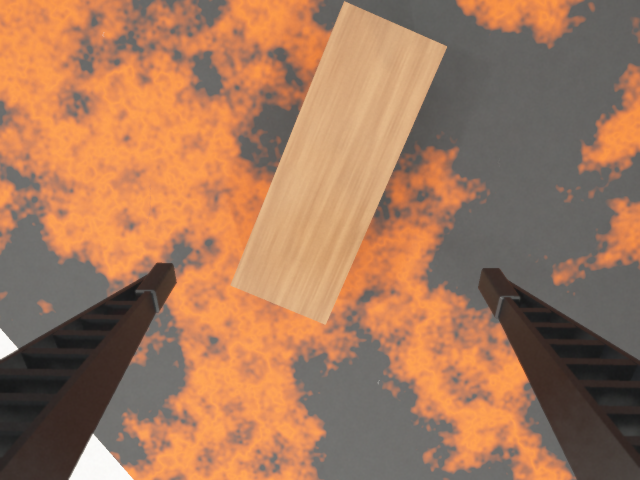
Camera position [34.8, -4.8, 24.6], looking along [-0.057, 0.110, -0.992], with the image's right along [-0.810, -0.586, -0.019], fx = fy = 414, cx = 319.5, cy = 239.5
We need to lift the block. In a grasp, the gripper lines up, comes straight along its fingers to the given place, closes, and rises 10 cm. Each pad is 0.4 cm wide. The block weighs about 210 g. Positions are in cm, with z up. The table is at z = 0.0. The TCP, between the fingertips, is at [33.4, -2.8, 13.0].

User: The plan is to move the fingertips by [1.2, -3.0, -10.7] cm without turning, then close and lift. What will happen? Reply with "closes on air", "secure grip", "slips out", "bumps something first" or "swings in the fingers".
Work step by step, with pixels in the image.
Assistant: Open fingertips: [261, 175] and [424, 177]
Their height above the table: 2.2 cm
Way in: clear.
The fingers overlap it by 2.9 cm from their tips.
Width at the pads: 5.8 cm
Once gripped, the pads press on it about 20° from head-on.
Weight: about 210 g
Center of mass: [333, 172]
The pads can hold that.
Answer: secure grip

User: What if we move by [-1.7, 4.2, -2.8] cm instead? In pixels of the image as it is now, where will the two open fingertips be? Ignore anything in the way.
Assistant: [177, 374] and [415, 379]

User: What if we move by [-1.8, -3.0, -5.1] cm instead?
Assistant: [298, 214] and [514, 216]

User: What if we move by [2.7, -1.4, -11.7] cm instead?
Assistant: [225, 183] and [380, 184]

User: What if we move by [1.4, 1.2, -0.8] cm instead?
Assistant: [126, 271] and [410, 276]

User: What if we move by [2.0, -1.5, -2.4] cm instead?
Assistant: [176, 189] and [434, 192]

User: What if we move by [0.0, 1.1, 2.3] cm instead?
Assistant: [114, 329] and [485, 336]

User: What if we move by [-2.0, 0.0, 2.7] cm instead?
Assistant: [203, 348] and [594, 355]

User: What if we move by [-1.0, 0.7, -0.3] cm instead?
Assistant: [195, 308] and [487, 313]
